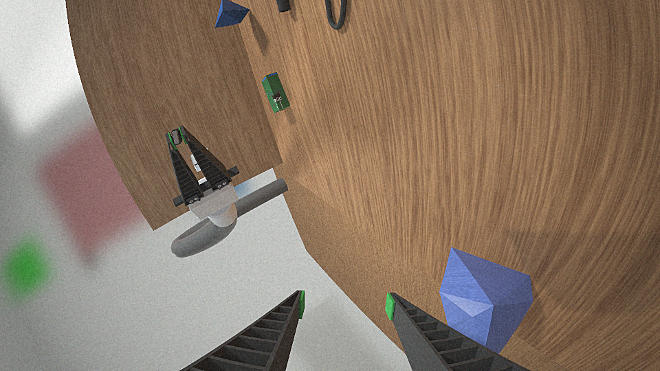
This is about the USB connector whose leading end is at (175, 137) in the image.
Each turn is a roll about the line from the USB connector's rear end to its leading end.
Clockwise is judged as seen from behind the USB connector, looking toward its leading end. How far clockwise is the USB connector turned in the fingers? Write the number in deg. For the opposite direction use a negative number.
-10

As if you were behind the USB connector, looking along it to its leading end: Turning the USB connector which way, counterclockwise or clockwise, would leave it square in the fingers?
clockwise

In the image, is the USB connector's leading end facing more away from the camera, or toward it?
toward

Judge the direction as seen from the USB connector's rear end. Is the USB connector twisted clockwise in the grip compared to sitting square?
no
